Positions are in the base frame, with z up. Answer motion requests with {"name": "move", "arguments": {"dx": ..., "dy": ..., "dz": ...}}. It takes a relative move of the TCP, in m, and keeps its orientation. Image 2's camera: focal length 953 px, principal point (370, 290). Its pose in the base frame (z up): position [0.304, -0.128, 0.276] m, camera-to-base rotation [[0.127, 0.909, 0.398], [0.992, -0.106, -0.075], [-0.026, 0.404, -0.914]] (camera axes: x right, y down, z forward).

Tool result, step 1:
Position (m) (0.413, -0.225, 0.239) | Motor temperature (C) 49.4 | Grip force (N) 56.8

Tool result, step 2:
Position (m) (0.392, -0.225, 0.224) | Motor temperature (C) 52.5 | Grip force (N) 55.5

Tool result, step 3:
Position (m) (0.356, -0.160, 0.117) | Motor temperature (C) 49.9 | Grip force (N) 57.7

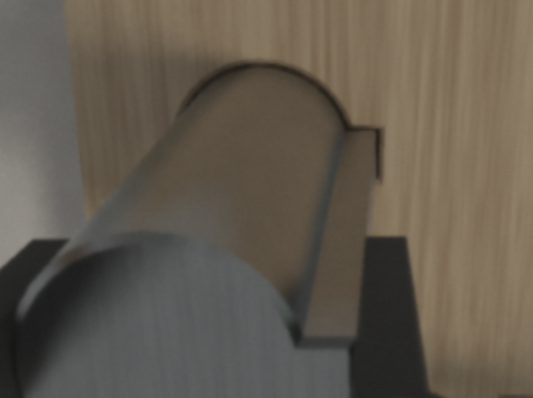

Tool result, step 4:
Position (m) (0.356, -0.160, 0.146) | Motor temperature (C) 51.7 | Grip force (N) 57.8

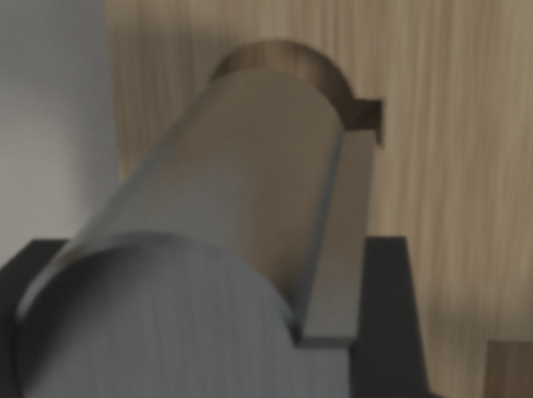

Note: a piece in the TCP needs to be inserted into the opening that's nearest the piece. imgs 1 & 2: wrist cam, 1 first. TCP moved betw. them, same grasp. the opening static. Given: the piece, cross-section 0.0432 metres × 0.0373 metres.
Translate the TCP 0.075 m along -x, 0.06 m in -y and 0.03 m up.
{"name": "move", "arguments": {"dx": -0.075, "dy": -0.060, "dz": 0.030}}
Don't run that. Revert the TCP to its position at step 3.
{"name": "move", "arguments": {"dx": 0.000, "dy": 0.000, "dz": -0.029}}
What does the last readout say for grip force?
57.8 N
